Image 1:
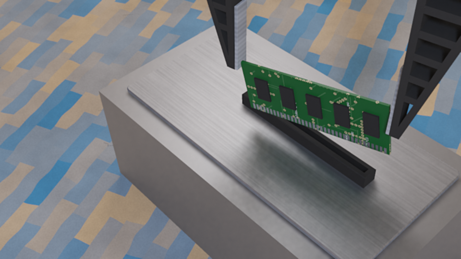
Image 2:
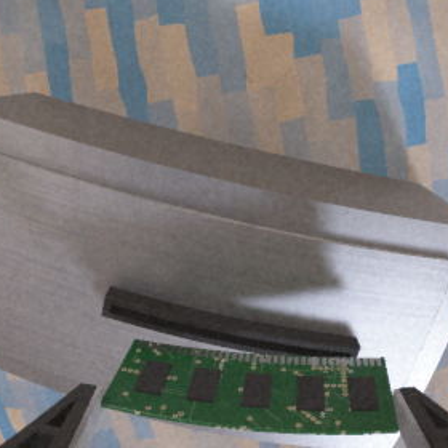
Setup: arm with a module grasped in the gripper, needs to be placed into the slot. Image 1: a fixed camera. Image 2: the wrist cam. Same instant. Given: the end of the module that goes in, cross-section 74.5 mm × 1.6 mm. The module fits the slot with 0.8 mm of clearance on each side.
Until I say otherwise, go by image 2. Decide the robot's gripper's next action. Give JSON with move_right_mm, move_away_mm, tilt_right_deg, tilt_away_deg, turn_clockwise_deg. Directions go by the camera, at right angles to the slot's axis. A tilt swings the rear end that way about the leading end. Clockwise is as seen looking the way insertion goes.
{"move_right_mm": -7.4, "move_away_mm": -2.6, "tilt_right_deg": 7, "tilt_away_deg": -5, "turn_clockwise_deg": 12}

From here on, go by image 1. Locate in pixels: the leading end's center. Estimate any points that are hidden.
(316, 128)

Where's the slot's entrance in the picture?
(304, 128)

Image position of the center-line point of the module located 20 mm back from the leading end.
(312, 98)

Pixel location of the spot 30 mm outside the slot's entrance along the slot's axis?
(307, 82)

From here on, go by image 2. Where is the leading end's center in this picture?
(258, 355)

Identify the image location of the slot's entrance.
(232, 339)

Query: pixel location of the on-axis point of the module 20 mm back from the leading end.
(250, 401)

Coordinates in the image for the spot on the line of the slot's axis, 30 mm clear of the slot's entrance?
(230, 400)

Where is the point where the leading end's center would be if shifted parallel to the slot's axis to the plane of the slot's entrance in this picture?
(257, 345)

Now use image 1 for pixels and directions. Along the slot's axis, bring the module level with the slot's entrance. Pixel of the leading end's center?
(315, 137)
